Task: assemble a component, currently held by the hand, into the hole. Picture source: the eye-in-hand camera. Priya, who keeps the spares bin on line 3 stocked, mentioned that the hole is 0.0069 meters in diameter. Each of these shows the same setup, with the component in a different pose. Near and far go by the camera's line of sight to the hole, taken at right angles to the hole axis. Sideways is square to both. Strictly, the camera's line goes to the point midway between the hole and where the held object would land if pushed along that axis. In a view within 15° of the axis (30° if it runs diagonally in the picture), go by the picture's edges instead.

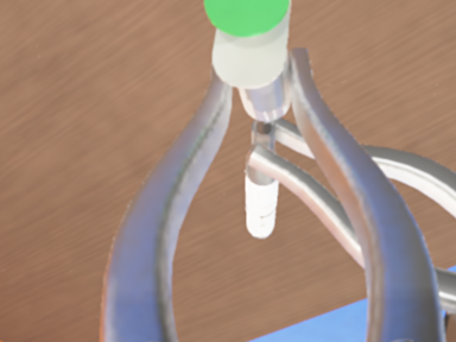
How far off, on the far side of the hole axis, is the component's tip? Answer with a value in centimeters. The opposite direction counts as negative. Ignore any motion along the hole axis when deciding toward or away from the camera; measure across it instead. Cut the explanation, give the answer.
+0.02
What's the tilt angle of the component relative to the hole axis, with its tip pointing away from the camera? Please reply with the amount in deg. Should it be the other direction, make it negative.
+9
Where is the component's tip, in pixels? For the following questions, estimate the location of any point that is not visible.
(270, 115)
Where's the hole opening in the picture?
(264, 127)

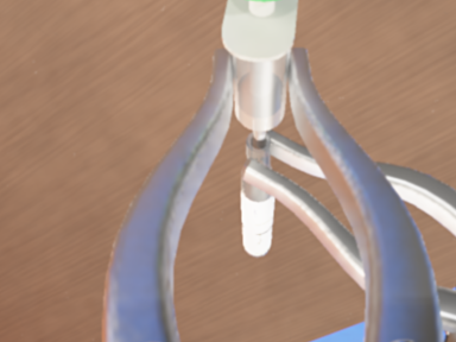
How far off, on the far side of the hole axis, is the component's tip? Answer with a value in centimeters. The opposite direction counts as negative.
-0.31
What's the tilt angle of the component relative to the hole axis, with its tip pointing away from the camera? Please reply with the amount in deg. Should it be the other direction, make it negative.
0
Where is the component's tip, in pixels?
(259, 135)
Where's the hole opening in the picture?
(258, 141)

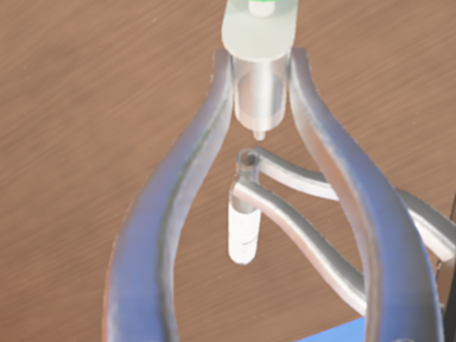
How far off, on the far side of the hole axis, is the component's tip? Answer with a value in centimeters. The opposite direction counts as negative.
-0.24
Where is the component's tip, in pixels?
(259, 135)
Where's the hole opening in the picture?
(248, 158)

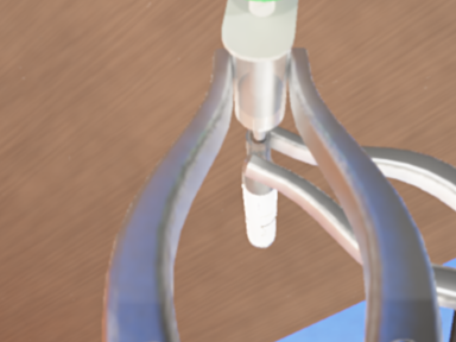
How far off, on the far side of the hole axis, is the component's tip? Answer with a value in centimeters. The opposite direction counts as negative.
-0.32
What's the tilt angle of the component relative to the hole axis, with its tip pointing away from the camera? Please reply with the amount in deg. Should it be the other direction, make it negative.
-2
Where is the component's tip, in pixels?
(259, 135)
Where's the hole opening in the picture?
(258, 136)

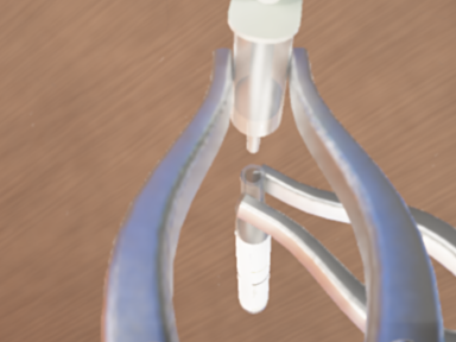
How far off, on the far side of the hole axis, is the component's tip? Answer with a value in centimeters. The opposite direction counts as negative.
-0.02
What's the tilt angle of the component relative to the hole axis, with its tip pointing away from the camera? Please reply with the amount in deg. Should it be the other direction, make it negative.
0
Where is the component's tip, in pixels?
(252, 147)
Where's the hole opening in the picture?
(253, 175)

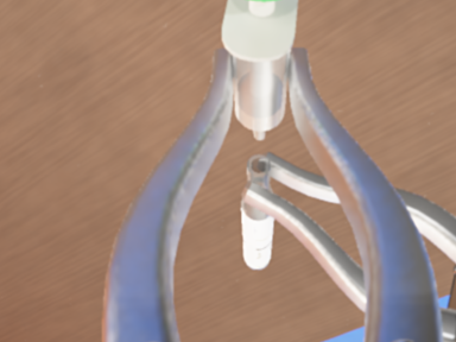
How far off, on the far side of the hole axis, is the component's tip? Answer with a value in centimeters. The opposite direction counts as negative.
0.00
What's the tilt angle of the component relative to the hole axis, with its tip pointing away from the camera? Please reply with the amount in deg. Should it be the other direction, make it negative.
0
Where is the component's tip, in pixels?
(259, 135)
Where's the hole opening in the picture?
(258, 165)

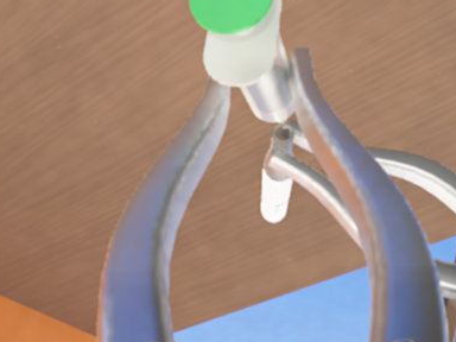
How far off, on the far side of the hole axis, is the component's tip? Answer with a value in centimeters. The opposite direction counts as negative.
-0.66
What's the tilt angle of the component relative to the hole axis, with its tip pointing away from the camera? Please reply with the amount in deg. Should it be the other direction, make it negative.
+5
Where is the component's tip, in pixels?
(281, 117)
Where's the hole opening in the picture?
(283, 133)

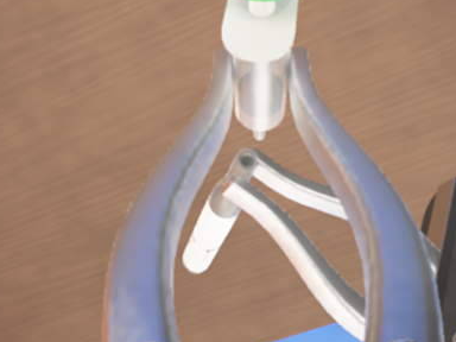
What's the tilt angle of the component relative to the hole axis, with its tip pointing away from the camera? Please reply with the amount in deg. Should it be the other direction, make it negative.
+8
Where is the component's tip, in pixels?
(259, 135)
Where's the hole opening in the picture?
(247, 158)
